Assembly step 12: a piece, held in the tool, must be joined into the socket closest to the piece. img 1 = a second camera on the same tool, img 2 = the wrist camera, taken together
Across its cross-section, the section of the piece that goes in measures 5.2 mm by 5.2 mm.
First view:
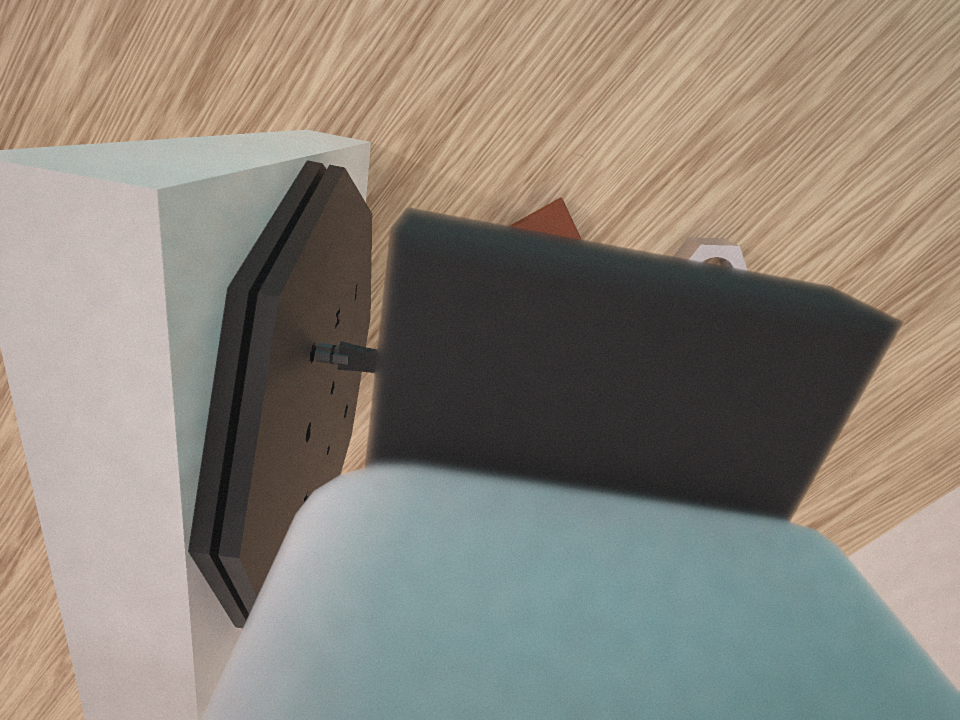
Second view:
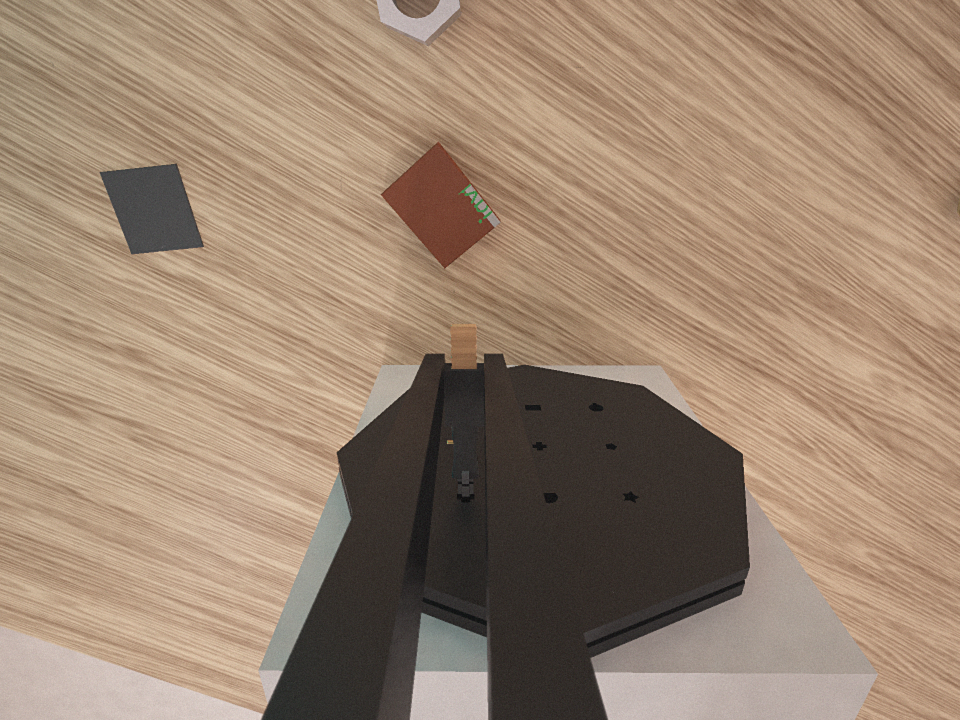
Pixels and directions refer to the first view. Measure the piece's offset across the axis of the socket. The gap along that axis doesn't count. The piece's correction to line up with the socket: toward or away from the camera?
Toward
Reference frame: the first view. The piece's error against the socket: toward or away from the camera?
Away
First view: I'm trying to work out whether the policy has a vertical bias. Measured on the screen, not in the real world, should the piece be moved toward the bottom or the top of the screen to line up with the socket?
Bottom
